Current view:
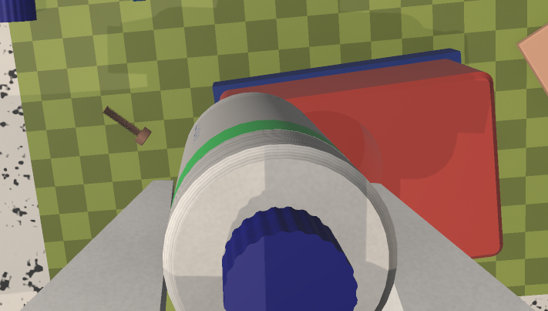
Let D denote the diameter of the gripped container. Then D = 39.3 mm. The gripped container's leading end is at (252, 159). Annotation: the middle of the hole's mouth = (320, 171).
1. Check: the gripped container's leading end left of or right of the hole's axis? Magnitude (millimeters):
left, 19.7 mm

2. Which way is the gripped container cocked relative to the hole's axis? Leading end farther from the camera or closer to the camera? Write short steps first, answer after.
If it were straight, the gripped container would be seen about 15° from end-on
It's seen about 13° from end-on
Its rear end leans 15 - 13 = 2° closer to the camera, so its leading end points farther from the camera
=> farther

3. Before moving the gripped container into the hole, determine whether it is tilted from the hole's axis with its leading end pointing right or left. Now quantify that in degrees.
left, 3 deg

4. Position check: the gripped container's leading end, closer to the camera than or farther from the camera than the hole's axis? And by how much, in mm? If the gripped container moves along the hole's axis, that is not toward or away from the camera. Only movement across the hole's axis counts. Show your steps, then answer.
Leading end at (252, 159), hole at (320, 171)
Gap along the axis ≈ 37.5 mm
Pushed straight in, it lands at (250, 130)
Its miss has a component of 58.2 px closer to the camera
Scale that way ≈ 2.79 px/mm
Offset = 58.2 / 2.79 = 20.9 mm
=> closer, 20.9 mm
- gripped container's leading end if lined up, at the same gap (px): (336, 208)
